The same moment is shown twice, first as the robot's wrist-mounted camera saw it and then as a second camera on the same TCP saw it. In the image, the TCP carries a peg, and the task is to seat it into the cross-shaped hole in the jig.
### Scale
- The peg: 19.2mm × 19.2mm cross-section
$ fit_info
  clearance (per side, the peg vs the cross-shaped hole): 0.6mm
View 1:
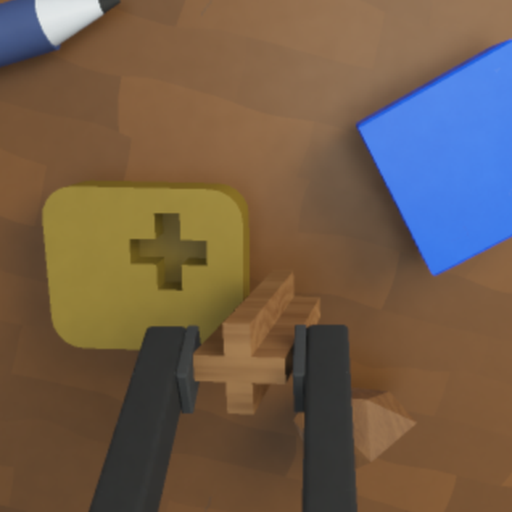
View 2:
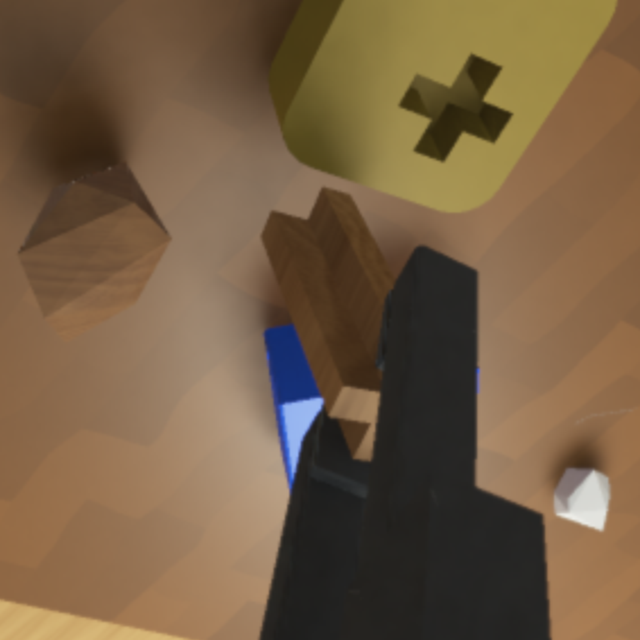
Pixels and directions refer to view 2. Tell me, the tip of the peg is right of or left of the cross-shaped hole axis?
left
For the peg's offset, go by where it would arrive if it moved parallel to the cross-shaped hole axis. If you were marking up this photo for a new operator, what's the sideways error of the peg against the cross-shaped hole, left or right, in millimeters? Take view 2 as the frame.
Left, 31 mm
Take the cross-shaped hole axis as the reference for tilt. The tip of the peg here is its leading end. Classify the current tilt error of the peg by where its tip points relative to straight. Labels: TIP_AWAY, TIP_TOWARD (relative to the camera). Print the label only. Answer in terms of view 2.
TIP_AWAY
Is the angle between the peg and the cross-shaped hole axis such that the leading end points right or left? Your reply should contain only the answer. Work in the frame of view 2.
left
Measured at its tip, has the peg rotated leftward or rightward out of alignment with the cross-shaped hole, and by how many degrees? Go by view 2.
Leftward, 5°
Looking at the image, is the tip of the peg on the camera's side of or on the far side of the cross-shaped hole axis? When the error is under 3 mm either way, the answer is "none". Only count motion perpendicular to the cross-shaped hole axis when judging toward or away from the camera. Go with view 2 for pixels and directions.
far side
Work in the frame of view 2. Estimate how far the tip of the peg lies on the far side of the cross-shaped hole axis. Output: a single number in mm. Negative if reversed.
+12
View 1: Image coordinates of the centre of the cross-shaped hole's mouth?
(168, 252)
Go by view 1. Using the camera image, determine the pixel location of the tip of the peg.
(283, 306)
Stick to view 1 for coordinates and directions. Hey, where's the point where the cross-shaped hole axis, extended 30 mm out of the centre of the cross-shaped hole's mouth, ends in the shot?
(141, 277)
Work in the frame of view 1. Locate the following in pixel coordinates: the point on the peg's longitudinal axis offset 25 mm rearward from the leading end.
(264, 333)
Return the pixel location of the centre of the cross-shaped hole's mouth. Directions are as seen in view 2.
(456, 110)
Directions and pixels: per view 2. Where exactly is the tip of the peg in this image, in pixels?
(316, 236)
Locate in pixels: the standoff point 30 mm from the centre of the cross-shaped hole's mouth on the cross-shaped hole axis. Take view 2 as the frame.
(509, 213)
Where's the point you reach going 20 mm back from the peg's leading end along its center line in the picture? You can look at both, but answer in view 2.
(343, 297)
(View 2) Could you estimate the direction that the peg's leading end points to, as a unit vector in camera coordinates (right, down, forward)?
[-0.34, -0.60, 0.72]
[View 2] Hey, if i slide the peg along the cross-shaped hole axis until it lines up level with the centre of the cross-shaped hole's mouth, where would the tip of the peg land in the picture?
(312, 225)
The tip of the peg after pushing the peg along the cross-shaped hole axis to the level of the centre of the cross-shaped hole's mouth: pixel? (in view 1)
(284, 303)
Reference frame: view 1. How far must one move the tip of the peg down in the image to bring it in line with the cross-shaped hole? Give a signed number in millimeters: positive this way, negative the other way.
-14
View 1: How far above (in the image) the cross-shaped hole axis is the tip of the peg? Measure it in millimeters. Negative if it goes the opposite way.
-14
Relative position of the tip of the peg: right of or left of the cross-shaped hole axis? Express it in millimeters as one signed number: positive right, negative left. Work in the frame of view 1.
+30
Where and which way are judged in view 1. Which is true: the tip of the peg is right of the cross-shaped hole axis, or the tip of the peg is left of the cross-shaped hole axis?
right
